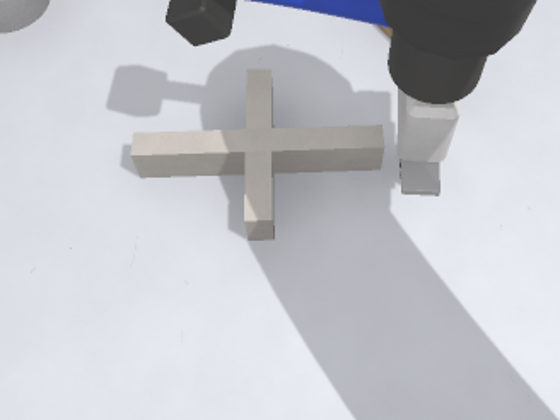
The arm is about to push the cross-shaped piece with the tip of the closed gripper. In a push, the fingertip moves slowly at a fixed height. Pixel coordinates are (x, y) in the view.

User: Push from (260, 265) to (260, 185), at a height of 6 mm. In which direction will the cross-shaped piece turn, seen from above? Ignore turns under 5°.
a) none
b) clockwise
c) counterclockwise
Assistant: a

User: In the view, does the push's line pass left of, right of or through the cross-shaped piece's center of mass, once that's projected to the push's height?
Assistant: Through it

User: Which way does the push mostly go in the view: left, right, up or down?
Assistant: up
